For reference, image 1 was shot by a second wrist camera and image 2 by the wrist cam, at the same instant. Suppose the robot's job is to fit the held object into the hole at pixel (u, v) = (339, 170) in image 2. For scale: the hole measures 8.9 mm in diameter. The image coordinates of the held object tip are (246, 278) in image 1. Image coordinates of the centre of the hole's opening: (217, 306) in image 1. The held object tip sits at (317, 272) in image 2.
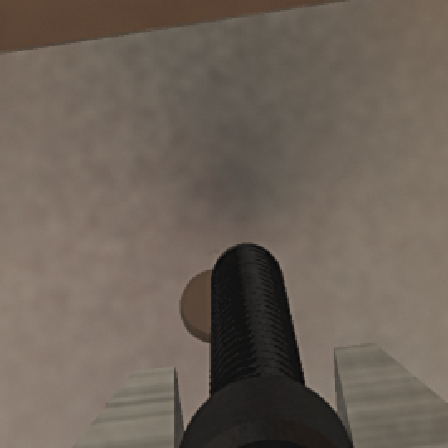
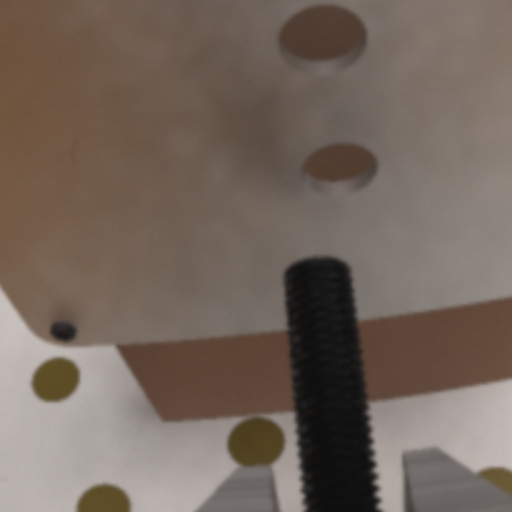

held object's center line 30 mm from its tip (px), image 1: (261, 432)
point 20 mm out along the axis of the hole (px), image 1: (220, 412)
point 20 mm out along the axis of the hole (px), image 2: (360, 318)
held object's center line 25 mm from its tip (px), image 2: (339, 484)
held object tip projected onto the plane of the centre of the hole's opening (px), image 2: (310, 212)
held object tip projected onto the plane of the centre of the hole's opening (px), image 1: (243, 243)
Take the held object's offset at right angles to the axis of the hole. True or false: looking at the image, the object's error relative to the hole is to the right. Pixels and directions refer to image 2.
False
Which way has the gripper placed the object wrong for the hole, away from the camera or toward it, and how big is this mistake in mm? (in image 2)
Away from the camera, 7.0 mm.
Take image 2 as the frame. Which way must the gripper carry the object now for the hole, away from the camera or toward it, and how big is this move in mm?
Toward the camera, 7.0 mm.
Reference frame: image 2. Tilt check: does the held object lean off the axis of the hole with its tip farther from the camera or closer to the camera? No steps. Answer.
closer
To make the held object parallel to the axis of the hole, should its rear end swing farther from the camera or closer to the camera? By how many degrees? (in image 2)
closer, 5 deg
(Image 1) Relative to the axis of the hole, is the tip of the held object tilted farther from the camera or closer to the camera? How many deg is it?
farther, 5 deg
